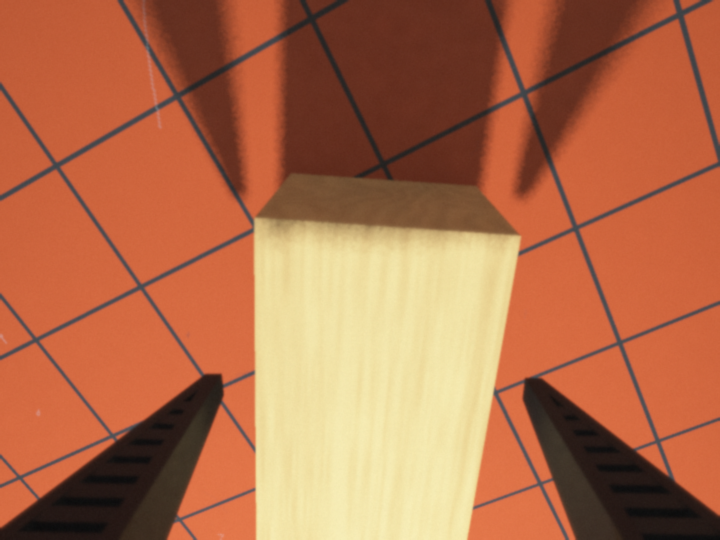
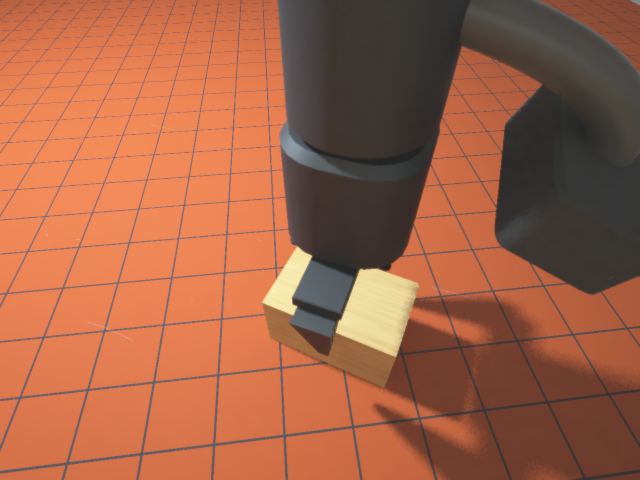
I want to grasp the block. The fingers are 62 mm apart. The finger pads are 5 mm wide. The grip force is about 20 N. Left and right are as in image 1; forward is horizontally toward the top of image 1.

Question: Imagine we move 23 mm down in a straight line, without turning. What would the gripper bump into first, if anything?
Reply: Nothing
